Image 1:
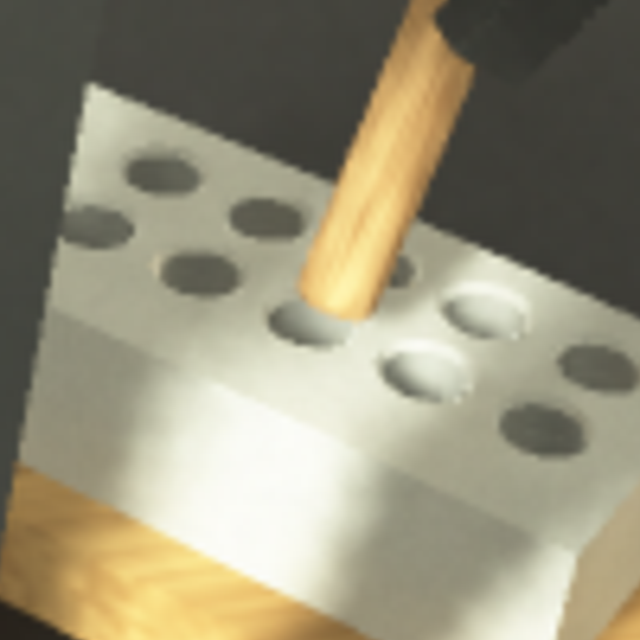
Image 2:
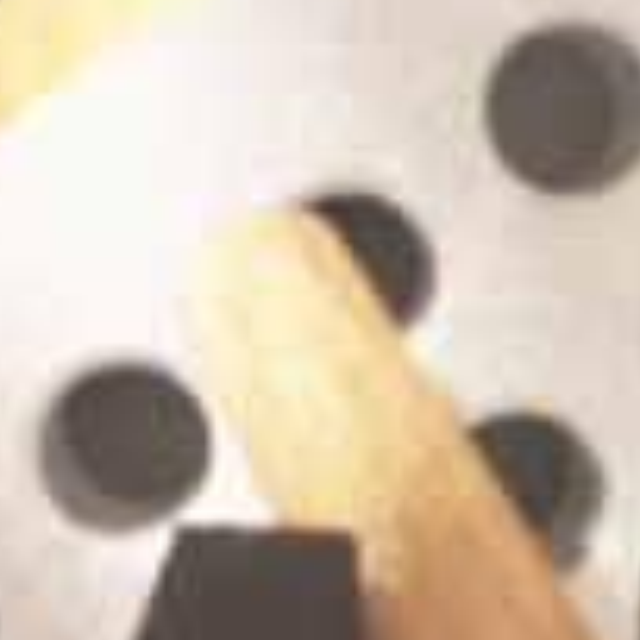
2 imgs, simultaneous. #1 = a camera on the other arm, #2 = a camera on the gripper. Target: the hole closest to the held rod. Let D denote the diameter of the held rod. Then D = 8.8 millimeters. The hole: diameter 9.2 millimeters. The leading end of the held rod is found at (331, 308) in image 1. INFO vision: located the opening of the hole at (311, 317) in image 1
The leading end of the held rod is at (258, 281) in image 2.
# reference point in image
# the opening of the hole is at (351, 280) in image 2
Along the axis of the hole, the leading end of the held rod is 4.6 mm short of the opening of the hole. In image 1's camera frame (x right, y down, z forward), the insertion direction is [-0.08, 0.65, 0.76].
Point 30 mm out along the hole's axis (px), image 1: (348, 82)
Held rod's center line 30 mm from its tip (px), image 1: (438, 49)
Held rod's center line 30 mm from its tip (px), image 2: (436, 598)
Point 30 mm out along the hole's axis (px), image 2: (372, 315)
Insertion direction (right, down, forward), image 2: [-0.07, 0.01, 1.00]
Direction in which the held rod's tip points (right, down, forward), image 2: [-0.30, -0.36, 0.88]
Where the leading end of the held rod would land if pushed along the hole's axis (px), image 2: (259, 277)
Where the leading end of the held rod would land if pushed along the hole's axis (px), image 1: (326, 342)
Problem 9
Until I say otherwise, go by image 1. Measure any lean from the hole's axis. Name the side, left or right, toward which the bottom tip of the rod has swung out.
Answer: left
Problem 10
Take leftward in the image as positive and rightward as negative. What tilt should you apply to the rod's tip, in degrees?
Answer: -13°
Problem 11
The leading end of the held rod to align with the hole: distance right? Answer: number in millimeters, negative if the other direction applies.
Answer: -2.0
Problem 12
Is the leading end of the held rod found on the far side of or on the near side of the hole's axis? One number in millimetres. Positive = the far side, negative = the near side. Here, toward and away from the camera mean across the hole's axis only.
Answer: -4.2
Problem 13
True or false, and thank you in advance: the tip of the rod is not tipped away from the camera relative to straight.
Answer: True
